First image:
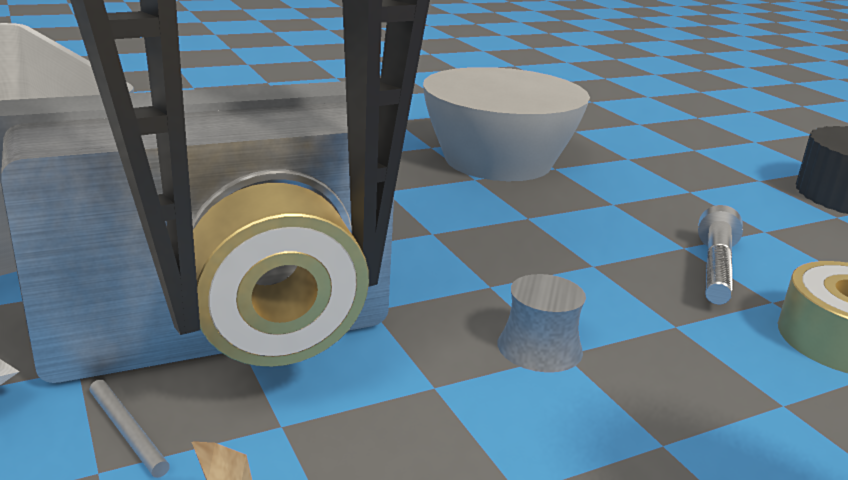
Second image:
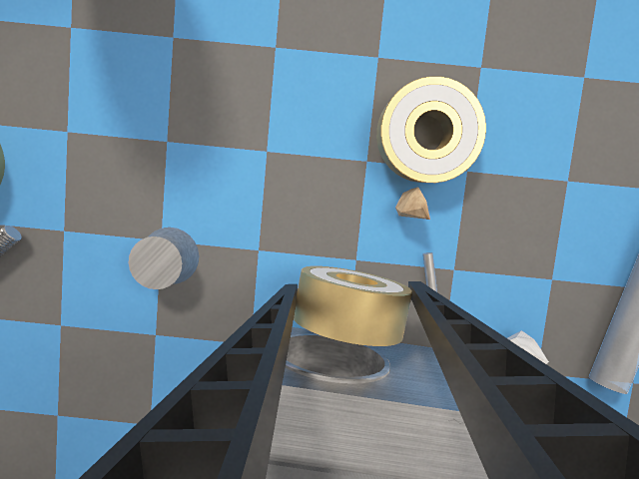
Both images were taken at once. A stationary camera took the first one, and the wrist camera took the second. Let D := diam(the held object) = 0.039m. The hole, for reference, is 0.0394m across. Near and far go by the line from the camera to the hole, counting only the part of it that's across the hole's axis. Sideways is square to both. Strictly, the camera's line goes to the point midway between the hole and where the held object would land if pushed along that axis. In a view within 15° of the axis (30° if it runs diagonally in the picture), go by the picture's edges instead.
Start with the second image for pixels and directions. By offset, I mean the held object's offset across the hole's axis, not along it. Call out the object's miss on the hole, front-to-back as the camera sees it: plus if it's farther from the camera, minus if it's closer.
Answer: -5 mm

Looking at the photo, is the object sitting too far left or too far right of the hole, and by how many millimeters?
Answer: Too far right, 4 mm

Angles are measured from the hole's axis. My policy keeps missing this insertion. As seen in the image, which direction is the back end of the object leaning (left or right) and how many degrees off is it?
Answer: Right, 2 degrees
